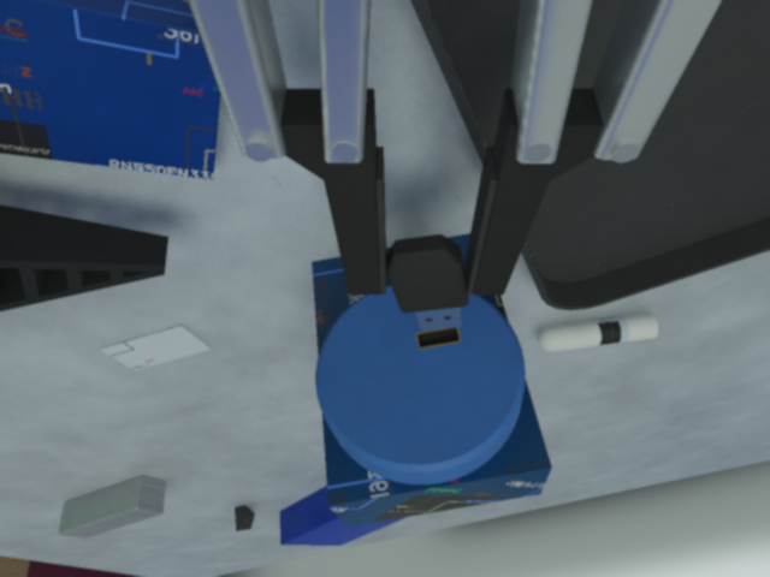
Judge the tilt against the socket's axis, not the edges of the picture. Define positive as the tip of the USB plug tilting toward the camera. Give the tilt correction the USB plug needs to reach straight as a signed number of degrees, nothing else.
-2
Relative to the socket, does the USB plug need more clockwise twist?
No.
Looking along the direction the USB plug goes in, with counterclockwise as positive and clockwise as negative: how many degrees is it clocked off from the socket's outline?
-8°
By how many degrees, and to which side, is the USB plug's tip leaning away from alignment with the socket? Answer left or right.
6 degrees, right
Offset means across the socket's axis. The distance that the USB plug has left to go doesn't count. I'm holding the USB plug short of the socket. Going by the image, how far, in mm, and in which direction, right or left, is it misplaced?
1 mm, right
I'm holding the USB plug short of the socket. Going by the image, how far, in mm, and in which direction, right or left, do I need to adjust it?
1 mm, left
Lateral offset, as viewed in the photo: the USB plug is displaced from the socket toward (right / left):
Right
